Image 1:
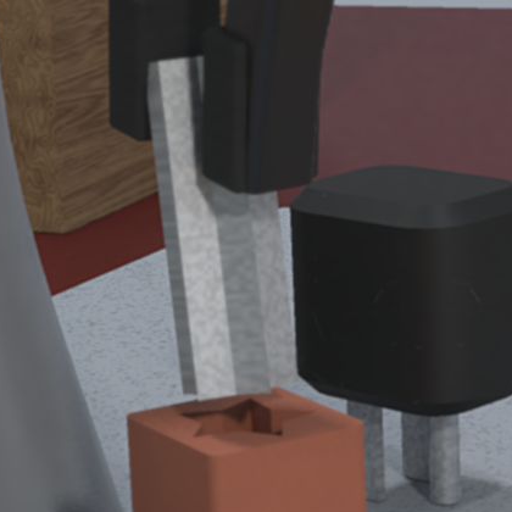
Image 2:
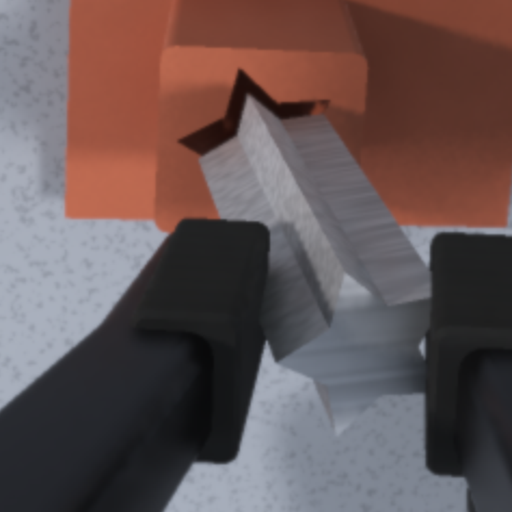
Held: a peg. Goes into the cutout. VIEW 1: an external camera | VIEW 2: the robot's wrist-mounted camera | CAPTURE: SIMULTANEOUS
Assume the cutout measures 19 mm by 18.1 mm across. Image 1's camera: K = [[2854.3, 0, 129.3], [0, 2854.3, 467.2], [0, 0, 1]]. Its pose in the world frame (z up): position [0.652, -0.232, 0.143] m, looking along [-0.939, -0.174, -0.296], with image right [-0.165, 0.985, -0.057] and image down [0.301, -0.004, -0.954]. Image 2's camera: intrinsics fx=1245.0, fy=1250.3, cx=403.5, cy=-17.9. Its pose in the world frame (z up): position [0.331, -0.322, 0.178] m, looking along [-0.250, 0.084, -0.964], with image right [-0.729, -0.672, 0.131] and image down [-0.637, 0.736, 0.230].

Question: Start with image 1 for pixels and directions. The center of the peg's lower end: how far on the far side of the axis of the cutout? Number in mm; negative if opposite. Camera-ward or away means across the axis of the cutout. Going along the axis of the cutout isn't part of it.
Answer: 0.6

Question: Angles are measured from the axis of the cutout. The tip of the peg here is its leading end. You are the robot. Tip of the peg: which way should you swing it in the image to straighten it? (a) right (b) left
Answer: b

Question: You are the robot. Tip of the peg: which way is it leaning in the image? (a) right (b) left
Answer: a

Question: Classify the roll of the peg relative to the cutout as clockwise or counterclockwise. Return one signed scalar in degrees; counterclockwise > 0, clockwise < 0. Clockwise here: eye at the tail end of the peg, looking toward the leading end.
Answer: 2

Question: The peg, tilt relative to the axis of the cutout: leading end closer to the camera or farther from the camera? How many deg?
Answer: 9° closer

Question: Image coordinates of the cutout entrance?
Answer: [243, 419]

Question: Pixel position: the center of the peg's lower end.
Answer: [238, 390]

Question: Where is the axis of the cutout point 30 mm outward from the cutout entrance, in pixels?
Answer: [232, 195]

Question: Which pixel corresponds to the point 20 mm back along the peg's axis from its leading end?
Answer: [221, 239]

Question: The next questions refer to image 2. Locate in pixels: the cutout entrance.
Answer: [260, 143]

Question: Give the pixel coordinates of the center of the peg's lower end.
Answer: [267, 154]

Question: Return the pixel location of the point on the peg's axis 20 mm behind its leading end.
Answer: [305, 229]

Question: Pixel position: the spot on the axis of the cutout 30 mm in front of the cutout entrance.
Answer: [266, 254]

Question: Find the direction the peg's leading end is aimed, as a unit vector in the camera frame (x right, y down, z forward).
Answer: [-0.30, -0.25, 0.92]

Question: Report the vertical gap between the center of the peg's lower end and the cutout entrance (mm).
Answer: 3.8

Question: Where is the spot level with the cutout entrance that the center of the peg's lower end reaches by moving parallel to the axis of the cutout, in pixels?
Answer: [266, 143]

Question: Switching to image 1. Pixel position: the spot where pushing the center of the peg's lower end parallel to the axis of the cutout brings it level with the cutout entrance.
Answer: [240, 417]
